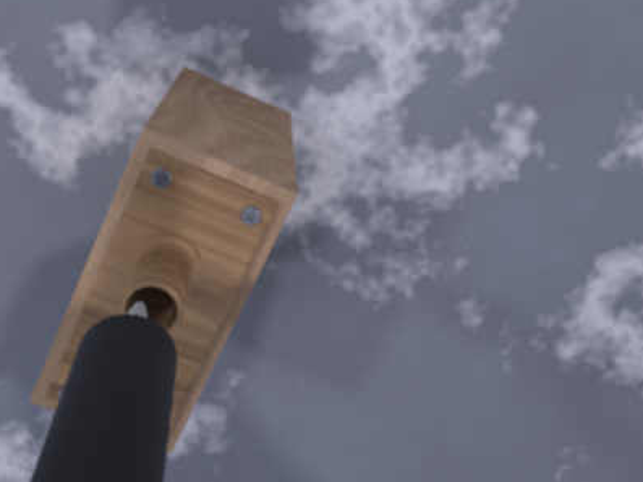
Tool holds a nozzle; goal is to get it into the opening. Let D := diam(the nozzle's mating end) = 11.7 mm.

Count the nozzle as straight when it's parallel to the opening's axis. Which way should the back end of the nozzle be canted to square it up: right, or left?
It should be canted left.
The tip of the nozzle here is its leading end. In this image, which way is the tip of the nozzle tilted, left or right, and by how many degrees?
Left, 3.2 degrees
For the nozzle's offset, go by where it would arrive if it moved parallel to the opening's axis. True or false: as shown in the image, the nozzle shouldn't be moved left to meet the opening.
True
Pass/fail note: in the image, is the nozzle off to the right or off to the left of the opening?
Off to the left
